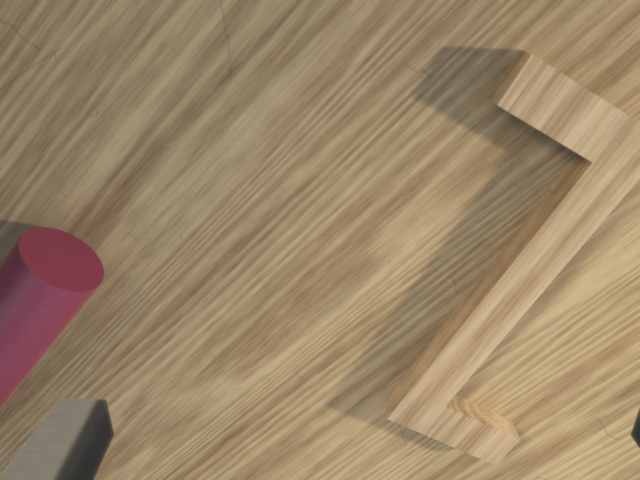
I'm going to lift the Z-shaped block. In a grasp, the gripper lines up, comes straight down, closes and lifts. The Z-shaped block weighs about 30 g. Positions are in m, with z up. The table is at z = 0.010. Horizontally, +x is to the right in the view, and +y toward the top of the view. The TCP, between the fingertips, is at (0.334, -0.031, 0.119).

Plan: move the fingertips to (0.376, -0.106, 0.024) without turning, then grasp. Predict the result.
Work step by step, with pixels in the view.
Open fingertips: (321, 386) and (570, 386)
Their height above the table: 0.014 m
Way in: clear.
Between the pads: nothing. They close 0.002 m short of it.
Answer: The fingers miss it, and close on air.
